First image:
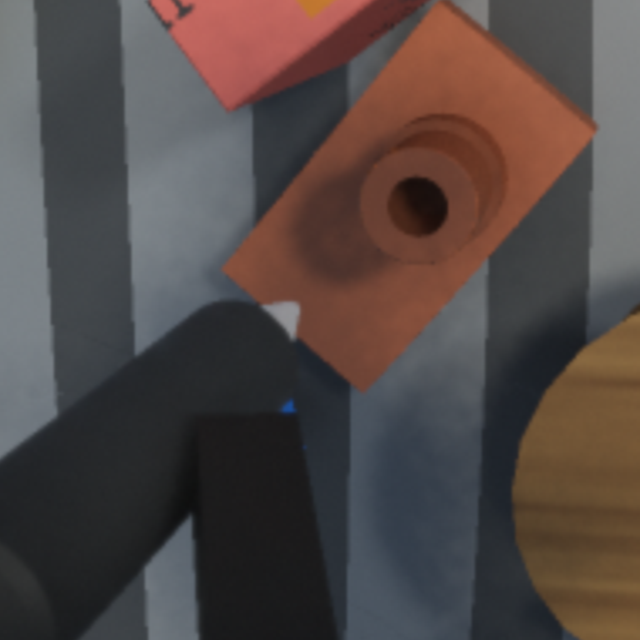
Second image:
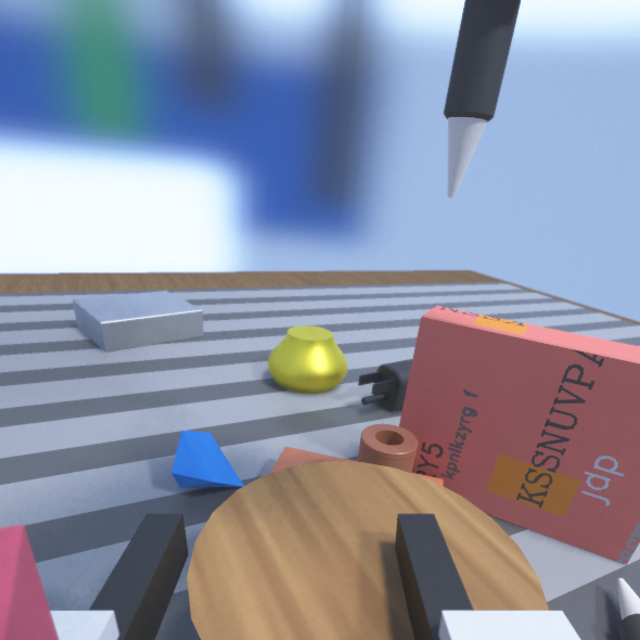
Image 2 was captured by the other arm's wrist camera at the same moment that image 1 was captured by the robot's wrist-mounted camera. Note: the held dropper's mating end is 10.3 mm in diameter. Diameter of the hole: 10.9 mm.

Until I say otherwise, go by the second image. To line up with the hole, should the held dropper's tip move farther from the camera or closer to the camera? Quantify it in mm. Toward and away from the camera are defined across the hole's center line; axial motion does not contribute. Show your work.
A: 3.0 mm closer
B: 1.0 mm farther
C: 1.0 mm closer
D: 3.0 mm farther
The second image: tip at [450, 197], hole at [389, 437]
The first image: tip at [291, 309], hole at [417, 207]
Let g be the gap along the axis, d the offset away from the second image's camera, and s the offset to the right in the second image
s ≈ 4.2 mm
In the second image it looks 72.1 mm out along the axis: 0.87 g + 0.5 d - 0.01 s = 72.1
In the first image it looks -3.0 mm across the axis (right is positive): -1.0 d = -3.0
Solving: g = 81.2 mm, d = 3.0 mm
Answer: A
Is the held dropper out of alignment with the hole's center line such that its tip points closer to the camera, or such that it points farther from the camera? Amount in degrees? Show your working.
Tip at [450, 197]
30 mm back along its center line: [478, 69]
If it were straight, that would be at [477, 69]
The difference has a component of 0.2 px farther from the camera
At about 0.89 px/mm, that's 0.2 / 0.89 = 0.2 mm
Its rear end leans asin(0.2 / 30) = 0° that way
Answer: 0 degrees
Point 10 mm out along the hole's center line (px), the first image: [406, 219]
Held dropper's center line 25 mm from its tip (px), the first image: [218, 378]
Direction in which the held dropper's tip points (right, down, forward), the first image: [0.39, -0.15, 0.91]
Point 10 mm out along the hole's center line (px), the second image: [394, 414]
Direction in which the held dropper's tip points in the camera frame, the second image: [-0.09, 0.87, 0.48]
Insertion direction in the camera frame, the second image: [-0.09, 0.87, 0.48]
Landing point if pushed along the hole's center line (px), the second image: [401, 435]
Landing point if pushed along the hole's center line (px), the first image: [420, 178]
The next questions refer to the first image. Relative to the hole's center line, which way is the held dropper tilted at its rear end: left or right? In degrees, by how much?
0 degrees
